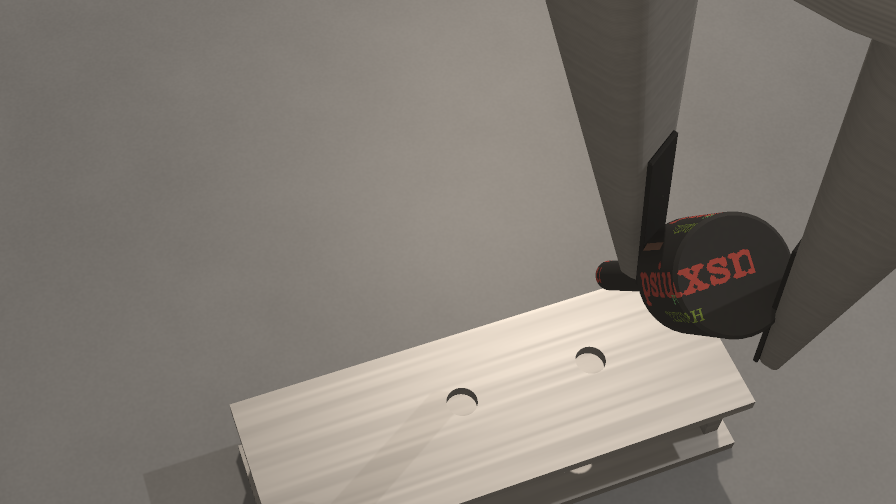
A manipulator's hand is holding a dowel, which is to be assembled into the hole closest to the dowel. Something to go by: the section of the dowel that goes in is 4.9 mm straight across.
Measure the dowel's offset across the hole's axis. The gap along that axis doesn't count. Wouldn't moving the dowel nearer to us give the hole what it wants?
No
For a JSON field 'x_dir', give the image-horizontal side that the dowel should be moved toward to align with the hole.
right
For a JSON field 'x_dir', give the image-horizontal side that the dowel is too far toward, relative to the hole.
left
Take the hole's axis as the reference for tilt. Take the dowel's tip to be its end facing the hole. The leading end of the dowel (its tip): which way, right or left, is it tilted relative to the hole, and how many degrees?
Left, 16°
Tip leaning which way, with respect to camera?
Away from the camera.
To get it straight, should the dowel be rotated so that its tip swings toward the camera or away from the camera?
Toward the camera
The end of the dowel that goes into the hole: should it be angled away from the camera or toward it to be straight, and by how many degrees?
Toward the camera, 30°
